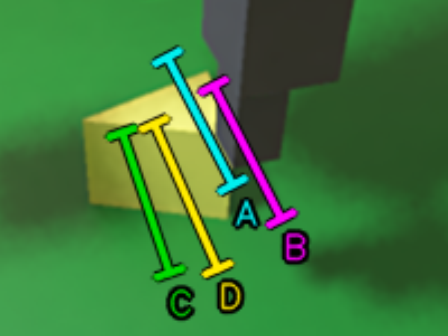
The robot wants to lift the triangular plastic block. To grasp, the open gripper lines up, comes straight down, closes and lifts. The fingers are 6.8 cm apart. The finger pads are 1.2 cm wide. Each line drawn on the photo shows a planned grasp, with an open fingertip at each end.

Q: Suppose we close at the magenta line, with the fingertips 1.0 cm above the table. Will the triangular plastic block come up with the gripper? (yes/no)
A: no
